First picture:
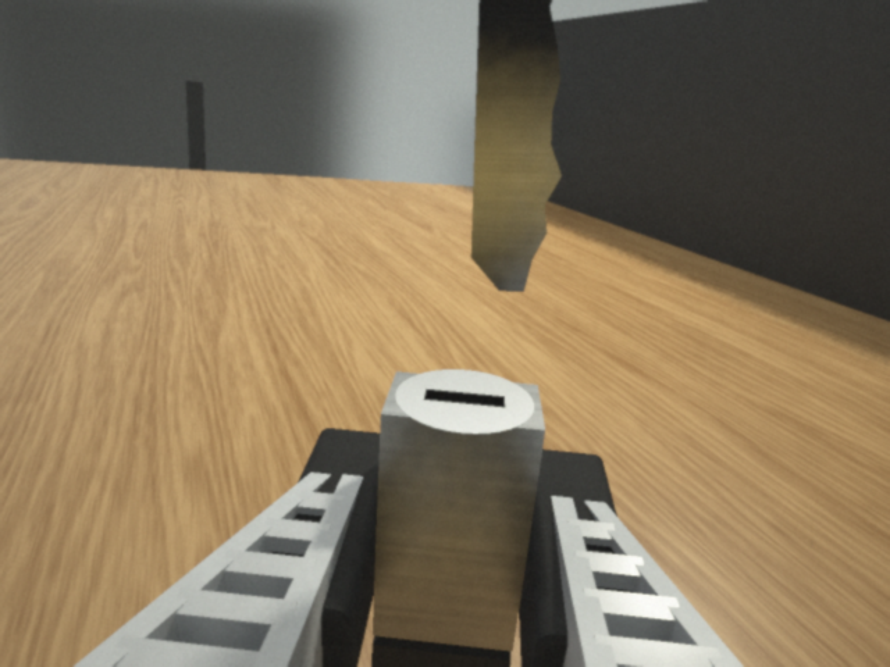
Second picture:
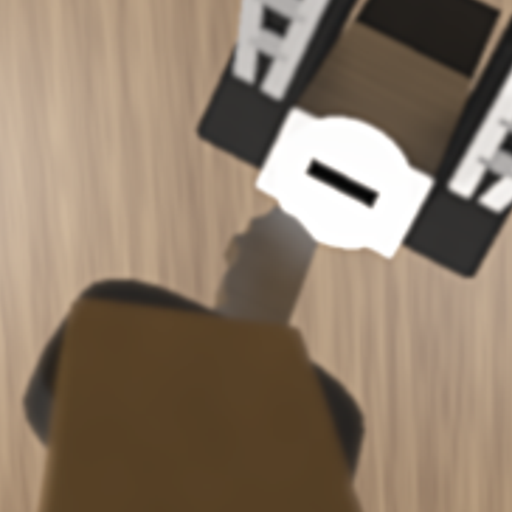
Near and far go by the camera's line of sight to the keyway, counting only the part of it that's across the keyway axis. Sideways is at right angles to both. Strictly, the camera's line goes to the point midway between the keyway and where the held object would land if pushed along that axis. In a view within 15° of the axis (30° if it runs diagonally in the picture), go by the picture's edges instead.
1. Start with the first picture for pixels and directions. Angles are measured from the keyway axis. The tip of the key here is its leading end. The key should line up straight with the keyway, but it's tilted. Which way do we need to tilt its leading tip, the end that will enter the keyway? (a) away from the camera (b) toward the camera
b
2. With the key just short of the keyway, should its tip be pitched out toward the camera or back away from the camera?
Out toward the camera
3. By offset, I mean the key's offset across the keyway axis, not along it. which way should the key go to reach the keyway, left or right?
left
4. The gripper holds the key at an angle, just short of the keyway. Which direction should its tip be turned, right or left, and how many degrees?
Left, 3 degrees
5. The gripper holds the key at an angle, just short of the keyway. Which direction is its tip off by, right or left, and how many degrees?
Right, 3 degrees
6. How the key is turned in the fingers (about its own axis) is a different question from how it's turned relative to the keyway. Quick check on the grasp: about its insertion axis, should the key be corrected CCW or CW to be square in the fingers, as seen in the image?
CCW
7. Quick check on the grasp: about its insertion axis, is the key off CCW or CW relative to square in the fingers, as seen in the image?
CW
